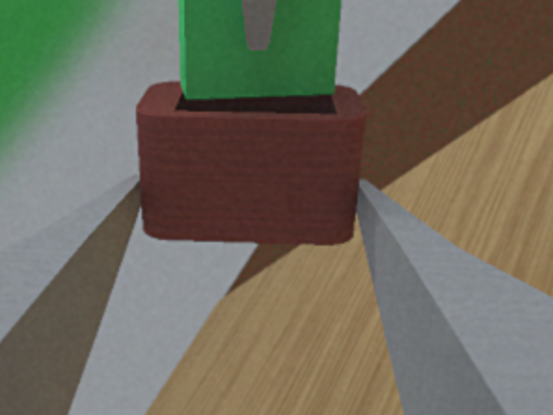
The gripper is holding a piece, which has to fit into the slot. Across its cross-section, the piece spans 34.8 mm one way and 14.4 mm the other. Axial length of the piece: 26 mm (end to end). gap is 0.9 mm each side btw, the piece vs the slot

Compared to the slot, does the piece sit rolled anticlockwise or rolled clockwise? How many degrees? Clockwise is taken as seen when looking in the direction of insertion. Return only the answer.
anticlockwise, 12°
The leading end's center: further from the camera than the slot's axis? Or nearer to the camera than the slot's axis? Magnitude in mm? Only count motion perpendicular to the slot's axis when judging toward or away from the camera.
further, 5 mm
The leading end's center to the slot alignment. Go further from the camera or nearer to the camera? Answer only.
nearer
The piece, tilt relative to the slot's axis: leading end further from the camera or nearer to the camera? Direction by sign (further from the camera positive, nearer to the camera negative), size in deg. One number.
0
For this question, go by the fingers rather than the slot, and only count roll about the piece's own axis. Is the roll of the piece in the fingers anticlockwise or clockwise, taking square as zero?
anticlockwise
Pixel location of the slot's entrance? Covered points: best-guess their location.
x=255, y=102
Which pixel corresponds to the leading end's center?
x=255, y=89
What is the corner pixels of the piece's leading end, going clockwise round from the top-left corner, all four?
x=180, y=84, x=317, y=80, x=334, y=95, x=186, y=100
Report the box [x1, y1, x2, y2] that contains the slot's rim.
[173, 92, 337, 114]
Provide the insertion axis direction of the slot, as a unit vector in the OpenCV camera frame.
[0.00, 0.89, 0.46]
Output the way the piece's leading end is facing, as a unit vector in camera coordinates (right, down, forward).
[0.00, 0.89, 0.46]
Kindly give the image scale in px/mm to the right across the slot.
4.3
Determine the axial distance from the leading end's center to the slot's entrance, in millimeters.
2 mm
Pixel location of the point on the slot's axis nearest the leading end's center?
x=255, y=95
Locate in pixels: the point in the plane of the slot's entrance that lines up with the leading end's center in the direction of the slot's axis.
x=255, y=97
